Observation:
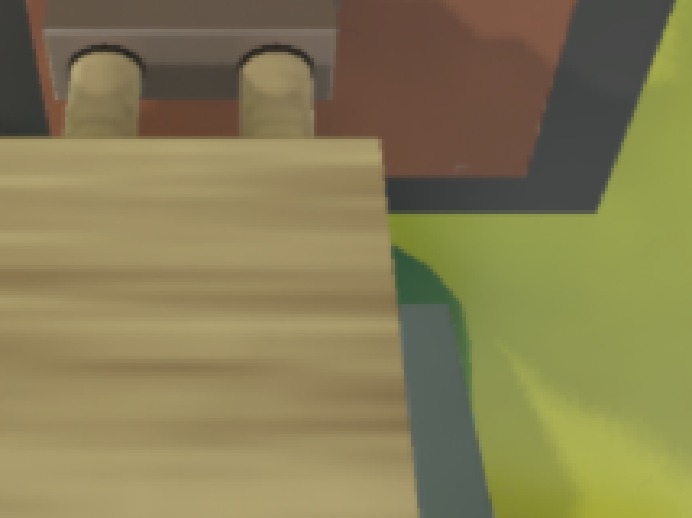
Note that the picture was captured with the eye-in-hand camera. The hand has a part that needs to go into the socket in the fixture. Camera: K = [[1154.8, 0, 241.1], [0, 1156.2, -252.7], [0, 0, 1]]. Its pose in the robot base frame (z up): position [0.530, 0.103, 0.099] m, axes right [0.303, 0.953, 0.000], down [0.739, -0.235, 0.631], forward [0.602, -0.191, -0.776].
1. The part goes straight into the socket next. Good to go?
Yes. It's lined up and straight, so slide it straight in.
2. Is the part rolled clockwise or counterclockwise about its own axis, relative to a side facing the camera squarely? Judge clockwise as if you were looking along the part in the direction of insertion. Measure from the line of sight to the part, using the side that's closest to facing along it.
counterclockwise
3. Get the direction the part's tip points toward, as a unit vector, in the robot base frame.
[0.00, 0.00, -1.00]
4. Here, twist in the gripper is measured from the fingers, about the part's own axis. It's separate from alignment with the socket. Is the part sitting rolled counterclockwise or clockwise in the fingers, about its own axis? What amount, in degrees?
0°
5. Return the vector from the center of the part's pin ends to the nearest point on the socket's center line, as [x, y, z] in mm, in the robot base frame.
[0.0, 0.0, 0.0]
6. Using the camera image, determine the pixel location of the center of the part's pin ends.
(191, 69)
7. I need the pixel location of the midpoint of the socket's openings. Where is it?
(191, 68)
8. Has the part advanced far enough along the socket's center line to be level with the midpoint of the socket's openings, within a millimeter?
yes
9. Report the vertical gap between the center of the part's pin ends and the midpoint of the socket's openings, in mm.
0.2 mm
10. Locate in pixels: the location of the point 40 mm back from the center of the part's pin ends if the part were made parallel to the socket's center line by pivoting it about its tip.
(175, 473)
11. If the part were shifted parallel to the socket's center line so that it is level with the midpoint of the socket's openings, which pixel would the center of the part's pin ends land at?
(191, 68)
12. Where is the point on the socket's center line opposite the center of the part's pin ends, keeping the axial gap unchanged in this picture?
(191, 69)
